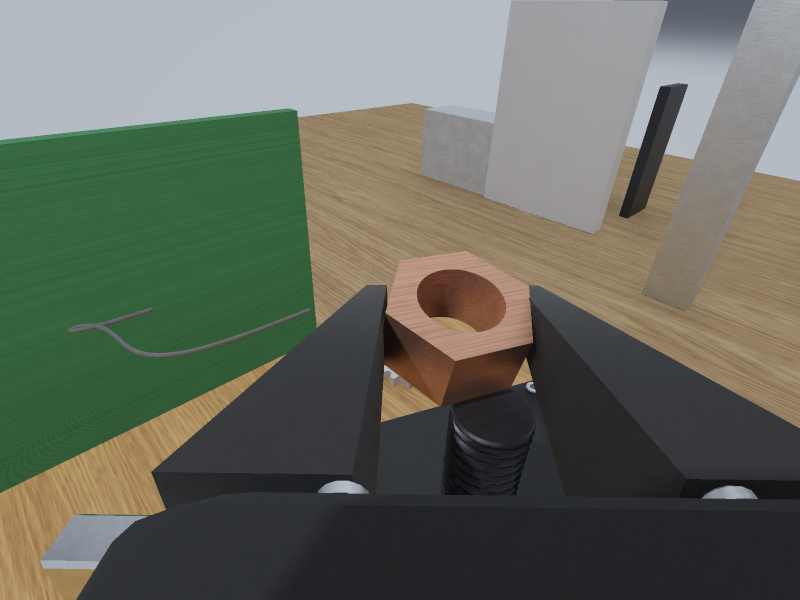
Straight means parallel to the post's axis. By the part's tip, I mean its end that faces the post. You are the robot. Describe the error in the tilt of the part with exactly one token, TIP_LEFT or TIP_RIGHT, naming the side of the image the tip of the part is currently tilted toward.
TIP_LEFT

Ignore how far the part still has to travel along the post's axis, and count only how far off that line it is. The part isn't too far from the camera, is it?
Yes, it is.

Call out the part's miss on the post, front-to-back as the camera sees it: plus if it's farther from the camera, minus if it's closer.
+14.0 mm

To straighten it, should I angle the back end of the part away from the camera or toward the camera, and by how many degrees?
Away from the camera, 10 degrees

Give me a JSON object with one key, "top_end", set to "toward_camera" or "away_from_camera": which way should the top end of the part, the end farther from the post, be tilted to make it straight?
{"top_end": "away_from_camera"}

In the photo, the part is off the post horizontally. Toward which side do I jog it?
The right side

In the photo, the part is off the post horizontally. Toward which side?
The left side

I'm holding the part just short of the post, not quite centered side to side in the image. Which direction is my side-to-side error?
Leftward.
